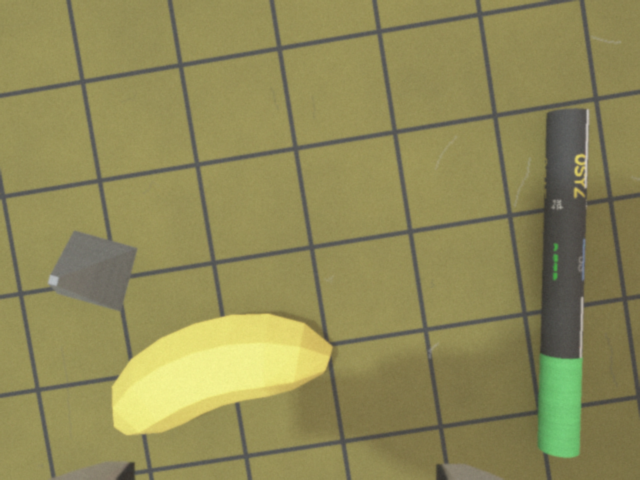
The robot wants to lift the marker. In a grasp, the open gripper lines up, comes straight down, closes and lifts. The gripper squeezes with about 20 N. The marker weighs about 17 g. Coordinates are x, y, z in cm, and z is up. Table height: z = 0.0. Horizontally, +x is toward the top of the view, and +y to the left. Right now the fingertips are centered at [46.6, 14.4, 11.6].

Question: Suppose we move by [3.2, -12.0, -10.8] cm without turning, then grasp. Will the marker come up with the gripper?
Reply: Yes.

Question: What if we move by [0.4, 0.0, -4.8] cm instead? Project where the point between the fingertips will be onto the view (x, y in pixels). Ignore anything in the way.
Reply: [297, 392]

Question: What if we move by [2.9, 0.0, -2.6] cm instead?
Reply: [291, 325]

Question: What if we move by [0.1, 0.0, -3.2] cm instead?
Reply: [294, 420]

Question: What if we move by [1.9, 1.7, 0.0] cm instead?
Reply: [208, 393]

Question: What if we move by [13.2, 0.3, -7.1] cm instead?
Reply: [293, 2]

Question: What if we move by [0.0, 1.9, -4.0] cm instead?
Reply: [233, 412]
